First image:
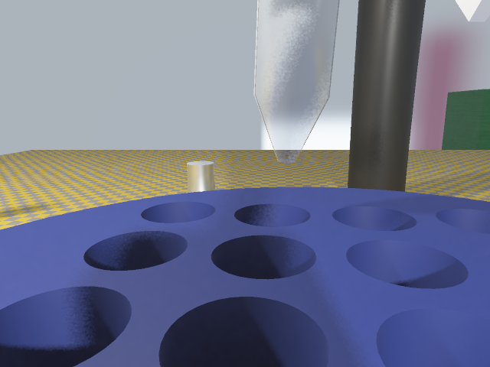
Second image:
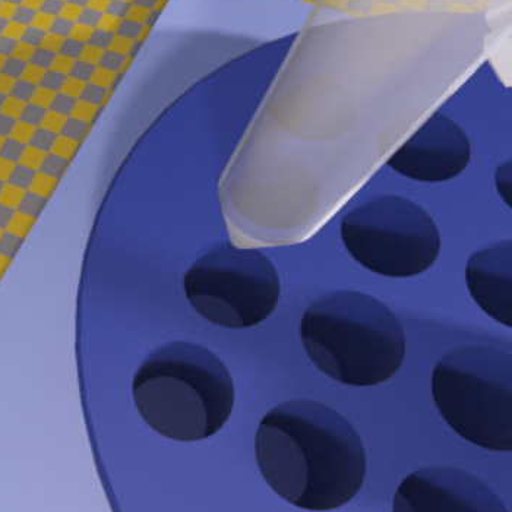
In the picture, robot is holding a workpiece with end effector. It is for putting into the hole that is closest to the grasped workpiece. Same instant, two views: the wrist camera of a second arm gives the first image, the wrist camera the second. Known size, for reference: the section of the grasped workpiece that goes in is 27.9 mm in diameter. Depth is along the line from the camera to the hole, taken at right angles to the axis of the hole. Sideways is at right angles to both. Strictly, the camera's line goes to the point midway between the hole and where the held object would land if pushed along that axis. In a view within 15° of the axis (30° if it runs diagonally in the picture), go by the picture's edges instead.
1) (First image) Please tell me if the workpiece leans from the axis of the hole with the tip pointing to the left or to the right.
left
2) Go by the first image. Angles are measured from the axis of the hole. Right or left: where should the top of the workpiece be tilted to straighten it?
left
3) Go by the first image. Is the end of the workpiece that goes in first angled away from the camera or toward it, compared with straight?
away
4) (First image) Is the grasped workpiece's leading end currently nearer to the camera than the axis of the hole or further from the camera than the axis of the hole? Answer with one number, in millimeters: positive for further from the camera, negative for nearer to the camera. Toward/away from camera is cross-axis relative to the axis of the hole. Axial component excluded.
3.0
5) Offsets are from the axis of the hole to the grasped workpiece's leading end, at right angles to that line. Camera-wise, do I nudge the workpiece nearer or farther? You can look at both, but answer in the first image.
nearer
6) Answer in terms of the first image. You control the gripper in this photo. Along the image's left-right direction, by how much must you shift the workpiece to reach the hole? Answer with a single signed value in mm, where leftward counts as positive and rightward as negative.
+5.5 mm
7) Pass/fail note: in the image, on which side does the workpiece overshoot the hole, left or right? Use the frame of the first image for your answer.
Right
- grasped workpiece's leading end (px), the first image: (286,160)
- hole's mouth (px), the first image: (272,214)
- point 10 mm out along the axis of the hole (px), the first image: (272,189)
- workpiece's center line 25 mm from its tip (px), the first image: (291,95)
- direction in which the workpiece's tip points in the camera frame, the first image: [-0.03, 0.95, 0.31]
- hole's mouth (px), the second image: (231,283)
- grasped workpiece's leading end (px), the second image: (241,238)
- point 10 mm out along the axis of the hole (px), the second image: (237,271)
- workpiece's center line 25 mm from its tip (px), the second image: (272,196)
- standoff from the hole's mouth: 21.1 mm
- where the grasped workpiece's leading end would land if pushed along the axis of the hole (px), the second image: (227,265)
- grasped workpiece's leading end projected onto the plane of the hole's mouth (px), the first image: (285,212)
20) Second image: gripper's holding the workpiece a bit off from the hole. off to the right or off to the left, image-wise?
to the left
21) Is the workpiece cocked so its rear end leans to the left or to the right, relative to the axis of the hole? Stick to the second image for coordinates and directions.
right
